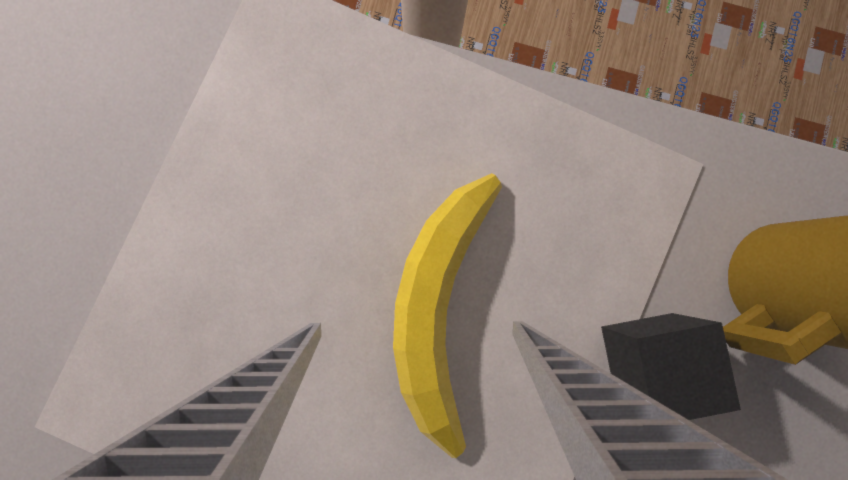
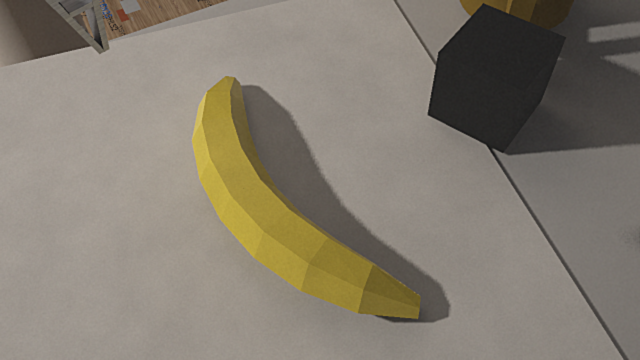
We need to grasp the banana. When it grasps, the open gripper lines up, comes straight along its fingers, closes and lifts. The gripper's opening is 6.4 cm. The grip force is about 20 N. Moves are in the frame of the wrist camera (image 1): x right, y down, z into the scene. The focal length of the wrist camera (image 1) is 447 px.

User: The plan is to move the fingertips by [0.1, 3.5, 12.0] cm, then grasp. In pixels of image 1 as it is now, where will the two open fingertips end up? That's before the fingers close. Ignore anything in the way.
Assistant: [369, 348] and [475, 347]

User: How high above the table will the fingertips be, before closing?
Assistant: 1.1 cm

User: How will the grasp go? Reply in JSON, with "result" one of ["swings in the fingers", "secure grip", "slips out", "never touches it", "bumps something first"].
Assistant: {"result": "secure grip"}

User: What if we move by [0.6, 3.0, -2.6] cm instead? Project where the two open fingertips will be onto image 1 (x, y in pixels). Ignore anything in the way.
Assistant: [319, 456] and [551, 453]

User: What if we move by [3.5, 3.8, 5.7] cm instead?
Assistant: [426, 386] and [564, 385]
